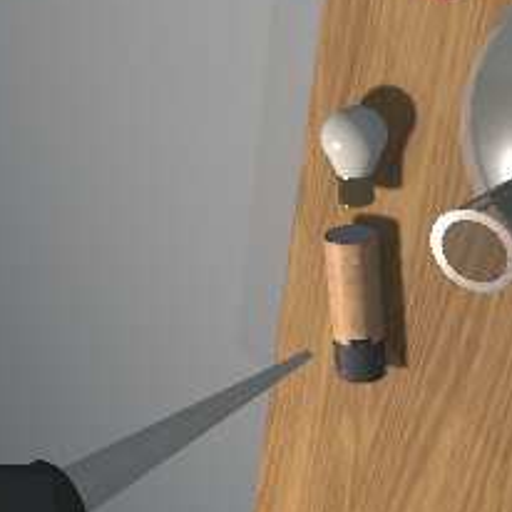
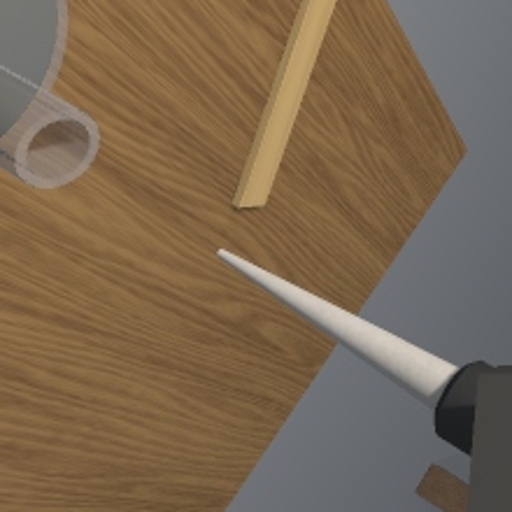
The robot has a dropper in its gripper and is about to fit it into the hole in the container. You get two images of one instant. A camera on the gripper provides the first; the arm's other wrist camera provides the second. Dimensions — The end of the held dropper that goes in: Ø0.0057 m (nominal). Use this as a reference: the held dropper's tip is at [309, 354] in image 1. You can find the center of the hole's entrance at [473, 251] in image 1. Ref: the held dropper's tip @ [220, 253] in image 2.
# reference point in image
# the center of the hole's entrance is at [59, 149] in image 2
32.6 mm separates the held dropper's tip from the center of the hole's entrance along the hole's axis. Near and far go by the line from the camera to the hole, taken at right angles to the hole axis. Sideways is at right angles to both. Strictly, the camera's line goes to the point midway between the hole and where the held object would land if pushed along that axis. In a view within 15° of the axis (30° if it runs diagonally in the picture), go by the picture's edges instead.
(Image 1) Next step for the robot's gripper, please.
It's lined up and straight, so slide it straight in.
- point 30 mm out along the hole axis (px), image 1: [319, 340]
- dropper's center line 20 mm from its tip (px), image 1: [186, 425]
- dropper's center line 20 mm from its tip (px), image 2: [338, 324]
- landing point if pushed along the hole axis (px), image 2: [54, 152]
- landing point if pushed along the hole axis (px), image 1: [478, 255]
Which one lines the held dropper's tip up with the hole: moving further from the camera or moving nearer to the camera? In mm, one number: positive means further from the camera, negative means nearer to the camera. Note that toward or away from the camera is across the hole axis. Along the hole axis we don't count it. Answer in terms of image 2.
0.3
